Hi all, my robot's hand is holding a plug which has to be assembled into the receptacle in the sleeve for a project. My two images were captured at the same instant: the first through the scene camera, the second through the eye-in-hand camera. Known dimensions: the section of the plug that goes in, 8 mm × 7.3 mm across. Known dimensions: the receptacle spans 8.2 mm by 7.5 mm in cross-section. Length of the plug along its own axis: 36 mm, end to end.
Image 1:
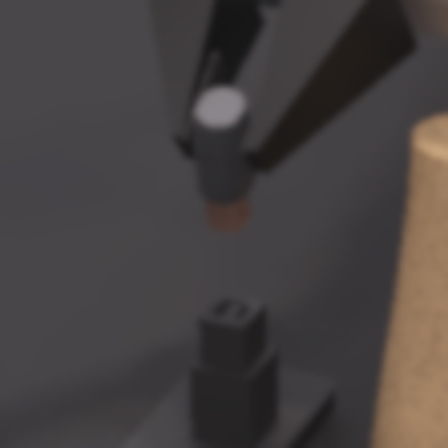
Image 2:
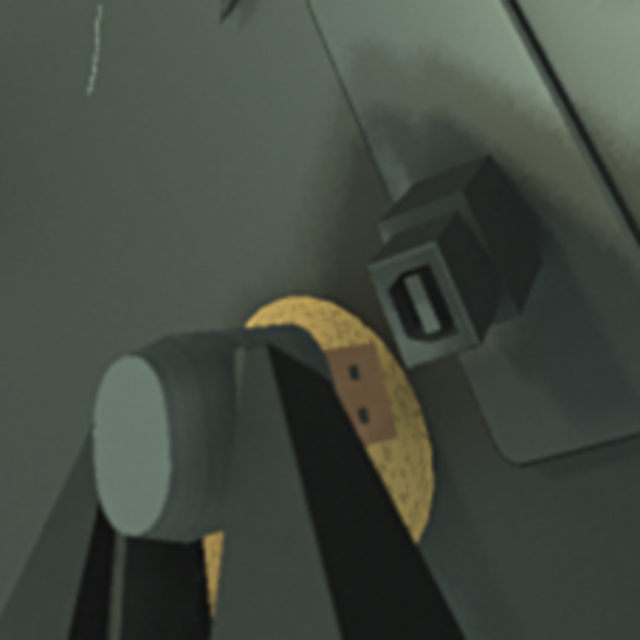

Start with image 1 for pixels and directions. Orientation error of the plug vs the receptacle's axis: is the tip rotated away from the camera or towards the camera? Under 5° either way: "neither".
away
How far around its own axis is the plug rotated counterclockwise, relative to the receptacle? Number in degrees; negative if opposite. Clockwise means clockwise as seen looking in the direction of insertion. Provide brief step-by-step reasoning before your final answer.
Across its tip, its midline runs from (215, 215) to (245, 224)
Matched to the receptacle, that would run from (215, 215) to (245, 224)
So it's rolled about 0°
Answer: 0
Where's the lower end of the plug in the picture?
(230, 219)
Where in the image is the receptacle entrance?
(232, 309)
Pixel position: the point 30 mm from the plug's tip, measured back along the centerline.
(222, 127)
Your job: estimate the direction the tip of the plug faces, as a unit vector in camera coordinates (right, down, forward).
[0.01, 0.54, 0.84]
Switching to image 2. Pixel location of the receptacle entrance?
(420, 306)
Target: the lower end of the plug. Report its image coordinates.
(362, 395)
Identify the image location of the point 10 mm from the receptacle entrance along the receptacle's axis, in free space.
(398, 340)
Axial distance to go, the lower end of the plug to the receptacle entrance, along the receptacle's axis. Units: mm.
23.1 mm
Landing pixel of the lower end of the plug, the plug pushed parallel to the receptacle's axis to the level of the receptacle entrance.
(419, 306)
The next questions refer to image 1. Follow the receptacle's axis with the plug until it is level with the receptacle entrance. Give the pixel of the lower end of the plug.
(232, 309)
